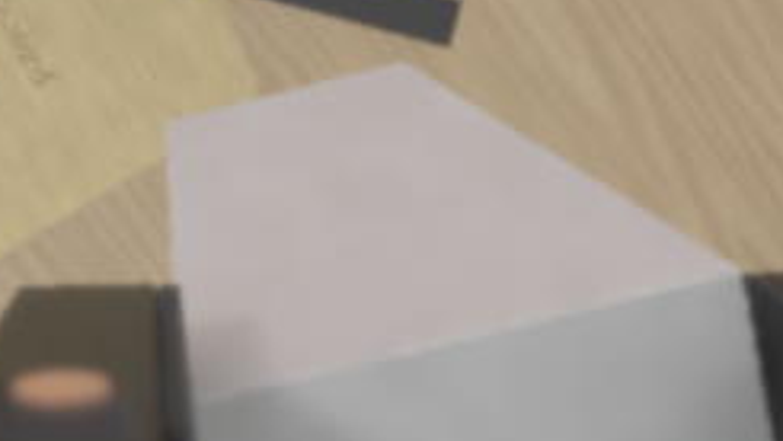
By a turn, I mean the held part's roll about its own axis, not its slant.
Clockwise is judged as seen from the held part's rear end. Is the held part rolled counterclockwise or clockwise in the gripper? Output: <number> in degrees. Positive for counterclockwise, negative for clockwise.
13.3
